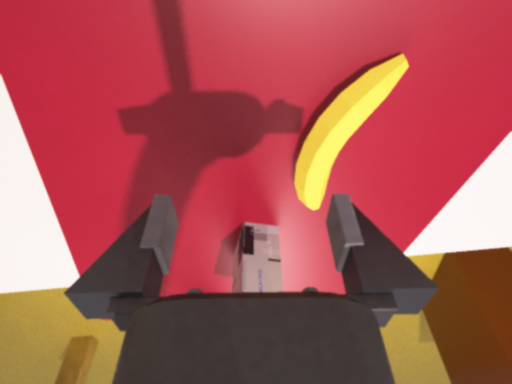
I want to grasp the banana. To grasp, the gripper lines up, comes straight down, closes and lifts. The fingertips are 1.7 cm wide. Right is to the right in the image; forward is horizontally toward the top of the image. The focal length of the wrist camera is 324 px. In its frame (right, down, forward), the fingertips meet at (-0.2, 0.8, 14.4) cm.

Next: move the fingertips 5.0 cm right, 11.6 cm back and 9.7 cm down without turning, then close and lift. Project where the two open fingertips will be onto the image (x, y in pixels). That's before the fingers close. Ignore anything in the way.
(270, 214) and (344, 213)

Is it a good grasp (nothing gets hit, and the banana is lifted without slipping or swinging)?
No

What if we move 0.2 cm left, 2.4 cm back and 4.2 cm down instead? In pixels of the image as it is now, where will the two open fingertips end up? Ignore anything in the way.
(189, 184) and (305, 182)

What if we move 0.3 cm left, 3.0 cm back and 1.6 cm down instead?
(184, 225) and (310, 223)

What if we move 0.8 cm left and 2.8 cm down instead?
(169, 167) and (303, 166)

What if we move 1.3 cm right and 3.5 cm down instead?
(212, 158) and (342, 157)

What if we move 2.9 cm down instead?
(184, 166) and (318, 165)

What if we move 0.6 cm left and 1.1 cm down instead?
(165, 192) and (310, 190)

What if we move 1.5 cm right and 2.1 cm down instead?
(212, 177) and (351, 176)

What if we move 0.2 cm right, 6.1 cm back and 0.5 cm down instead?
(199, 272) and (314, 270)
